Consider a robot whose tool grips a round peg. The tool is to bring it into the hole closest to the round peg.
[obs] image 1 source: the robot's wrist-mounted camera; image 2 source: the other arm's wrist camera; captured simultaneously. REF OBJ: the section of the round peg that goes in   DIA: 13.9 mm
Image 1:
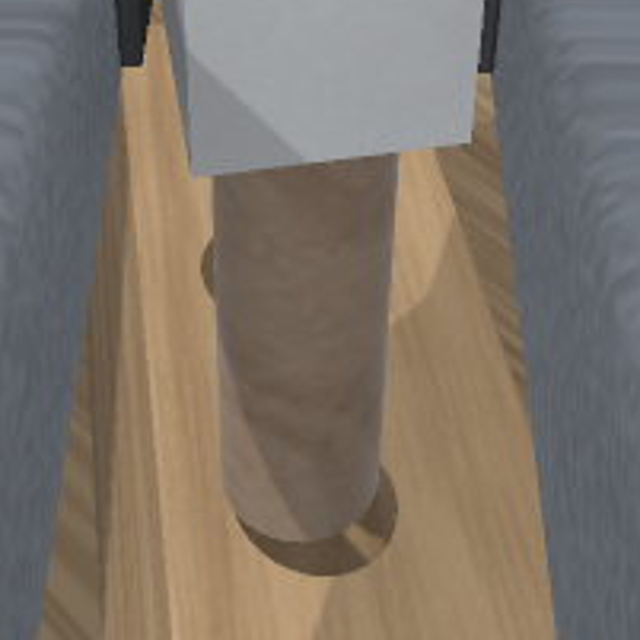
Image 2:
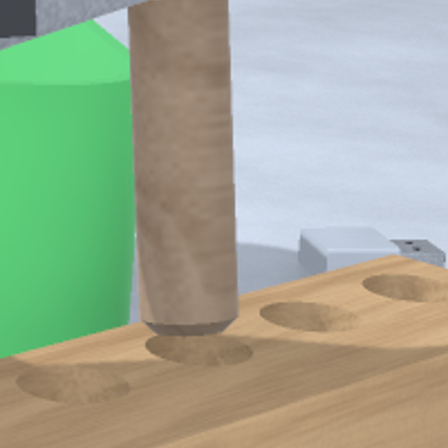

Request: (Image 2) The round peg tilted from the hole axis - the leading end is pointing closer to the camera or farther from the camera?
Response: closer
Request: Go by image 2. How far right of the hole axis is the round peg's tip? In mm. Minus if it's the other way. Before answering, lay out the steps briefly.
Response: Leading end at (189, 330), hole at (198, 348)
Gap along the axis ≈ 2.2 mm
Pushed straight in, it lands at (188, 345)
Its miss has a component of 10.7 px left
Scale that way ≈ 7.16 px/mm
Offset = 10.7 / 7.16 = 1.5 mm
So: -1.5
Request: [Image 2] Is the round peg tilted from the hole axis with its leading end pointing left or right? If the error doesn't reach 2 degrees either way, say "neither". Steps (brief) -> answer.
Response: Leading end at (189, 330)
30 mm back along its center line: (182, 116)
If it were straight, that would be at (206, 121)
The difference has a component of 25.4 px left
At about 7.28 px/mm, that's 25.4 / 7.28 = 3.5 mm
Its rear end leans asin(3.5 / 30) = 7° that way, so its leading end points right
So: right
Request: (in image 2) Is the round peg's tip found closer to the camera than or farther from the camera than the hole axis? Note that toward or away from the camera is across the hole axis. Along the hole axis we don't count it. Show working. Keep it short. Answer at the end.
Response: Image 2: leading end at (189, 330), hole at (198, 348)
Image 1: leading end at (299, 482), hole at (314, 496)
Let g be the gap along the axis, d the offset away from image 2's camera, and s the offset to the right in image 2
s ≈ -1.5 mm
In image 2 it looks 2.4 mm out along the axis: 0.95 g + 0.3 d = 2.4
In image 1 it looks -1.6 mm across the axis (right is positive): -0.89 d + 0.45 s = -1.6
Solving: g = 2.2 mm, d = 1.0 mm
So: farther
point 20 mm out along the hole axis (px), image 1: (360, 348)
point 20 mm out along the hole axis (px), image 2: (210, 210)
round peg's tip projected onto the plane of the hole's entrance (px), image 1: (295, 498)
